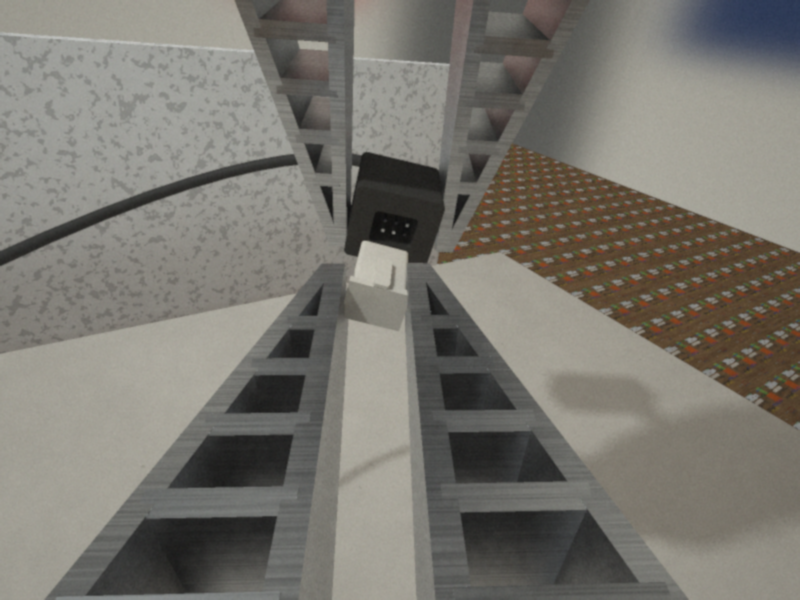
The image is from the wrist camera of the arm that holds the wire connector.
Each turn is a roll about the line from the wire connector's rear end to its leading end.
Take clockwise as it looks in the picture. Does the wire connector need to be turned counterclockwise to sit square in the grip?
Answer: Yes

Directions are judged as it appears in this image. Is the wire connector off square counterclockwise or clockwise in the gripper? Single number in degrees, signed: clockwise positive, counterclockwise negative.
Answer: 15

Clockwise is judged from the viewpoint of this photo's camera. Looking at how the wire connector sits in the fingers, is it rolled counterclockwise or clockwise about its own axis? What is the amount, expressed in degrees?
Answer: Clockwise, 15°

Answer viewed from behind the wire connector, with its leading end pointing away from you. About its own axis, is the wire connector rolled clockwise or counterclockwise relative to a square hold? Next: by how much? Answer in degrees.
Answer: Clockwise, 15°
